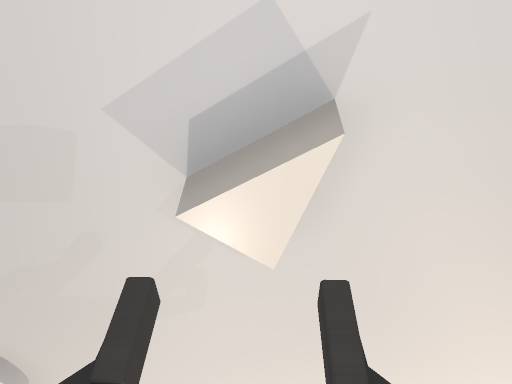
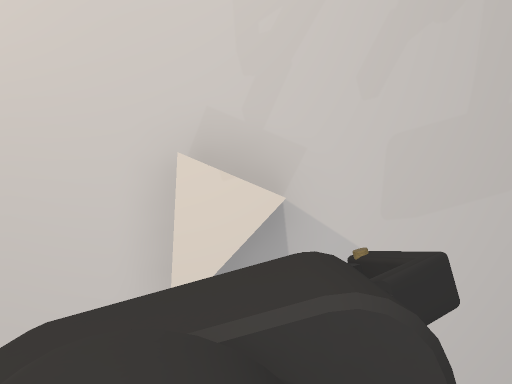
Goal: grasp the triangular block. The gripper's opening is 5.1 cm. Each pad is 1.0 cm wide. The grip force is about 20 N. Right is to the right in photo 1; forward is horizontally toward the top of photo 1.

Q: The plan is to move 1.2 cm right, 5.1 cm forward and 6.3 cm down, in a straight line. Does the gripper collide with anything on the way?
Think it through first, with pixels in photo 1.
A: Path of the gripper's tip: [237, 291] to [278, 59]
Height above the table: 9.6 cm to 3.3 cm
Nothing is in the way.
Answer: No

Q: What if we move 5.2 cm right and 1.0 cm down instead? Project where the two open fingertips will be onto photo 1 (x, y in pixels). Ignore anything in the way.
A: [318, 270] and [474, 272]

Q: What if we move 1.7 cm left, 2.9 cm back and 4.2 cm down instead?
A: [152, 253] and [264, 254]

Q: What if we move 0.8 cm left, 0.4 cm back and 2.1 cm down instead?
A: [152, 249] and [291, 250]

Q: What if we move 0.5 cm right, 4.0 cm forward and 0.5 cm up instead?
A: [148, 203] and [358, 205]

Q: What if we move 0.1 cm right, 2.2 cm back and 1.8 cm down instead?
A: [179, 287] and [310, 289]

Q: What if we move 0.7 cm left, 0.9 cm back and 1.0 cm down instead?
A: [149, 281] and [294, 283]

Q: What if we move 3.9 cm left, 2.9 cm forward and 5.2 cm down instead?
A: [75, 126] and [208, 126]
